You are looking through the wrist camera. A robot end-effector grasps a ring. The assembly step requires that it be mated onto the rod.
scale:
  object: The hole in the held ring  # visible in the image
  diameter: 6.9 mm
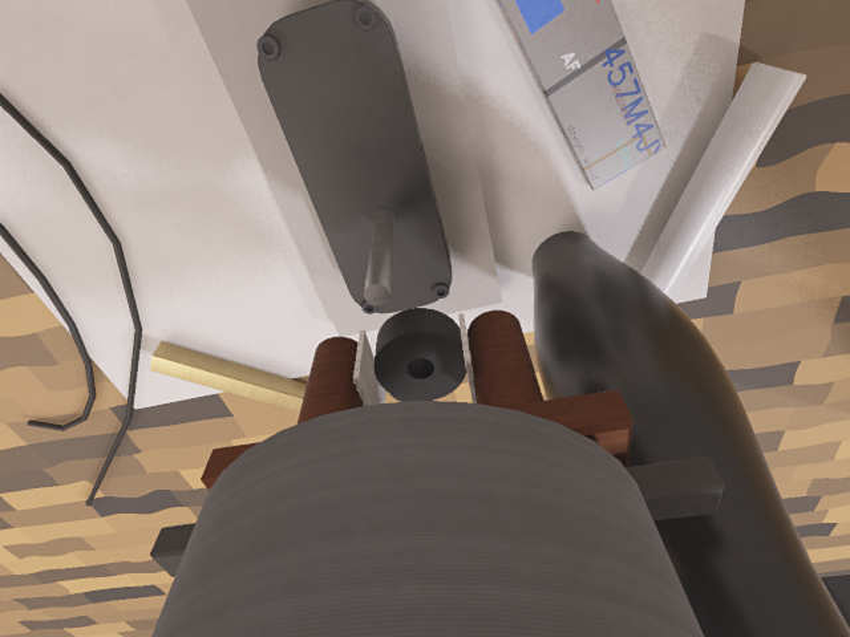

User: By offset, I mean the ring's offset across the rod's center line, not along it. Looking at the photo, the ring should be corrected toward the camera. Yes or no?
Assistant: Yes

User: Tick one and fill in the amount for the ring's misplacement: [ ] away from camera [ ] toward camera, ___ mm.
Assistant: Away from camera, 14.5 mm

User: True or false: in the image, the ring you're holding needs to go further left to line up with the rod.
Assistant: True
